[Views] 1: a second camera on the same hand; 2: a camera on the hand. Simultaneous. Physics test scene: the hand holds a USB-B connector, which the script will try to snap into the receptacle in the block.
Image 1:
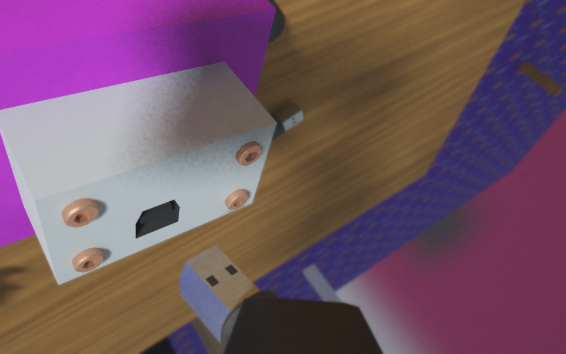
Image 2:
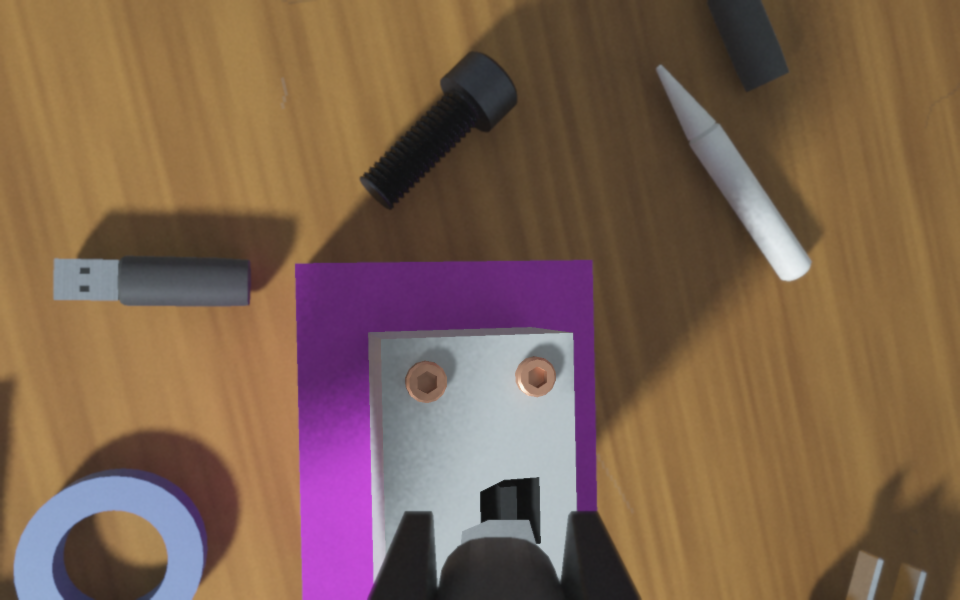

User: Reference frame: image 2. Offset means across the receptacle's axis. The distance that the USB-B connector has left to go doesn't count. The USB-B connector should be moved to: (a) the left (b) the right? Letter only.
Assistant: b
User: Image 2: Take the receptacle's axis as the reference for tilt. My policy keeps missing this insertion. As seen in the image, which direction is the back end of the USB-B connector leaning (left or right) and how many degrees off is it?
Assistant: Left, 13 degrees
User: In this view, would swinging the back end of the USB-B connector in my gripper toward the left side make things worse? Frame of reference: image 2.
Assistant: Yes
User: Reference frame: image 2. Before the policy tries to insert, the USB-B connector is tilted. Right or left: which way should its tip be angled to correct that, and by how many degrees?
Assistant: Left, 13 degrees
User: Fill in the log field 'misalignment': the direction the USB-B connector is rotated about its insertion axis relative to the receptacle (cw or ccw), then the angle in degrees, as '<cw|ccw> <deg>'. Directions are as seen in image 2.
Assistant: cw 2
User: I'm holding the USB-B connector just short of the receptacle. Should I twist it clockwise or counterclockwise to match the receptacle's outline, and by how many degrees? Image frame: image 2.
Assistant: Counterclockwise, 2 degrees.
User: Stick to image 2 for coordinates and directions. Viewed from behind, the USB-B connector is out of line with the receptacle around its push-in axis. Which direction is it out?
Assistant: Clockwise
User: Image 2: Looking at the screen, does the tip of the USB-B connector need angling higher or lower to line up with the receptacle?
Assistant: Higher
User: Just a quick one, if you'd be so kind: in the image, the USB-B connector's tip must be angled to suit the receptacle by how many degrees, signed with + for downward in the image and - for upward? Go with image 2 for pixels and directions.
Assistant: -4°
